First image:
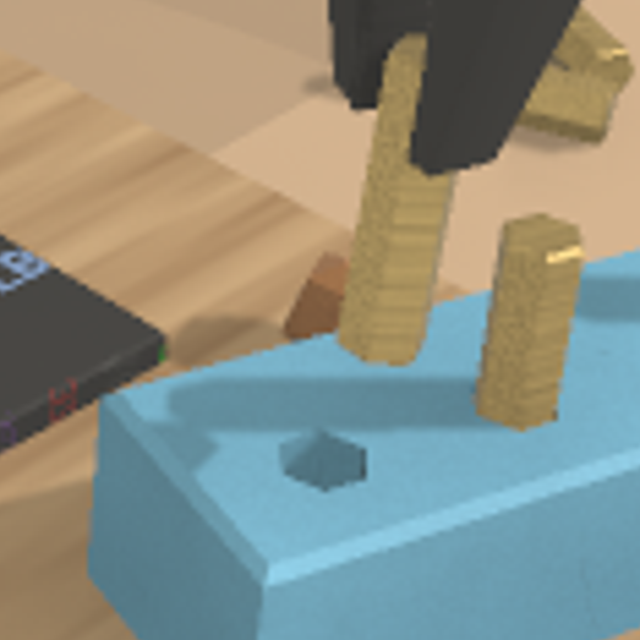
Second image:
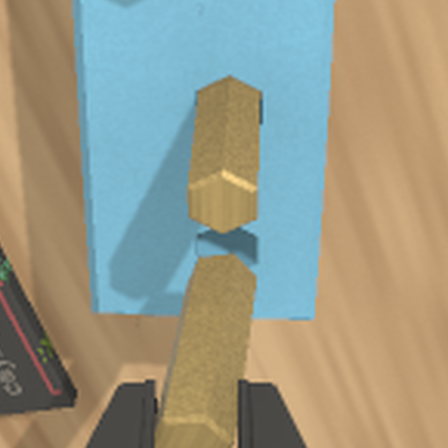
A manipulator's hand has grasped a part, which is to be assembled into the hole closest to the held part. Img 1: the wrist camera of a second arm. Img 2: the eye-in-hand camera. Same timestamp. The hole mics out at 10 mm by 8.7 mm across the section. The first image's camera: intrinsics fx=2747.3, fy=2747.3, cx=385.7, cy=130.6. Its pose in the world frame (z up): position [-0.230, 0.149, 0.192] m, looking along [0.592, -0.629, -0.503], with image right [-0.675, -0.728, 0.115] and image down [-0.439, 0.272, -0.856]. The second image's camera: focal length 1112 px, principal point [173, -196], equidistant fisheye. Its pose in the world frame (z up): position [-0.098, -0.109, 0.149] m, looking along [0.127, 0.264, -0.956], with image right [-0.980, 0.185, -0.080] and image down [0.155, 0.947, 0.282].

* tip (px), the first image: [379, 347]
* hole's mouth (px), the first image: [323, 460]
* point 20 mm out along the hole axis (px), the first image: [344, 295]
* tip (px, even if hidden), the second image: [222, 278]
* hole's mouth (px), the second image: [227, 249]
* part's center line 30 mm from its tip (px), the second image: [193, 433]
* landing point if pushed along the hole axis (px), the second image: [226, 220]
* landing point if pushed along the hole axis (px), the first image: [365, 446]
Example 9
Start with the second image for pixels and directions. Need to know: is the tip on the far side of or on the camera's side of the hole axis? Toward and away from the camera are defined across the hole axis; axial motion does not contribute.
camera's side
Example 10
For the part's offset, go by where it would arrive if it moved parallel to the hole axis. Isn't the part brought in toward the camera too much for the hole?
Yes
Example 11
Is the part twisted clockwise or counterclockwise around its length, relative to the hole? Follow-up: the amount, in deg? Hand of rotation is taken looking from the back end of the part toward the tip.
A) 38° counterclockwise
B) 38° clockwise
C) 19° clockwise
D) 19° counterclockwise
C
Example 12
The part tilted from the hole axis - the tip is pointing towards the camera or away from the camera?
away
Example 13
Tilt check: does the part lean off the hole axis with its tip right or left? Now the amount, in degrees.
right, 4°
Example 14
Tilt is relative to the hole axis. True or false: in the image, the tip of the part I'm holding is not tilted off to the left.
True
